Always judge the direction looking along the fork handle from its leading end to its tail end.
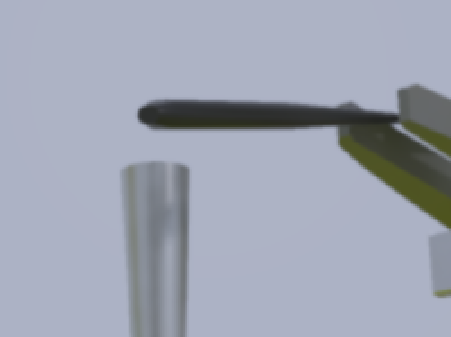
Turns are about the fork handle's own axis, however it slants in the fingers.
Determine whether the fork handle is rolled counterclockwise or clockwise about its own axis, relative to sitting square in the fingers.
clockwise
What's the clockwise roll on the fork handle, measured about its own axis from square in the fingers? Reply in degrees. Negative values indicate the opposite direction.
9.8
